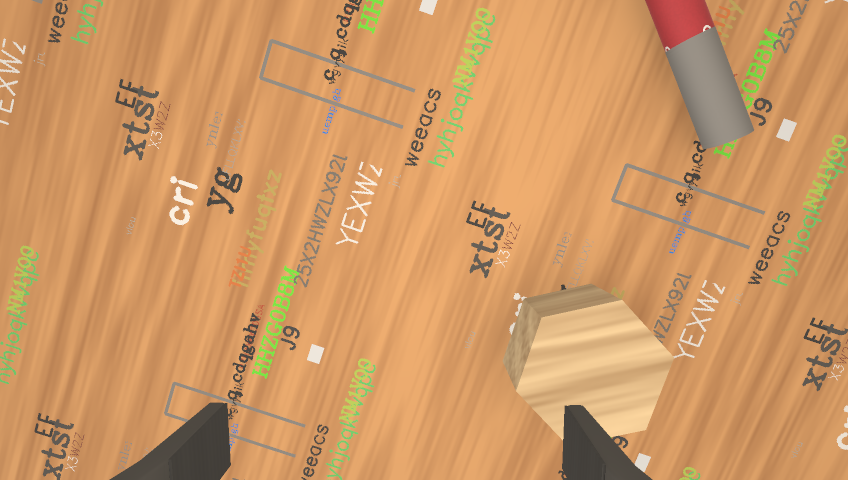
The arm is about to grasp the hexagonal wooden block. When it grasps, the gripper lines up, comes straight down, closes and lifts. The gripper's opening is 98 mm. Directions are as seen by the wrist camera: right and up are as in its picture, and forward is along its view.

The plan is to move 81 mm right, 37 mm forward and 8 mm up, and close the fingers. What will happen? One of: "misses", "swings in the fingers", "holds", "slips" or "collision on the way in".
holds
